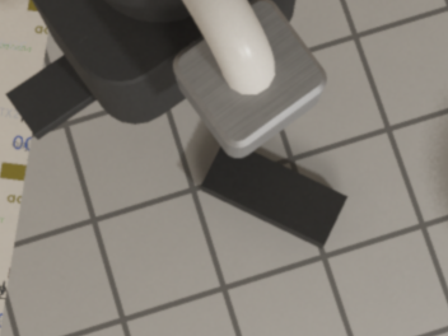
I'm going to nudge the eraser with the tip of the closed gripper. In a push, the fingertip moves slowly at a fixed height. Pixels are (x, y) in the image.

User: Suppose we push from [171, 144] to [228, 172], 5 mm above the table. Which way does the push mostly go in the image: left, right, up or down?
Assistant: right

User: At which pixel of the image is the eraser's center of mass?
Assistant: [273, 193]

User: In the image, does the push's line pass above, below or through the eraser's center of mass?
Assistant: Through it

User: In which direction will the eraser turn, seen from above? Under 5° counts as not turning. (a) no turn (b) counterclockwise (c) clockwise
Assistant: a
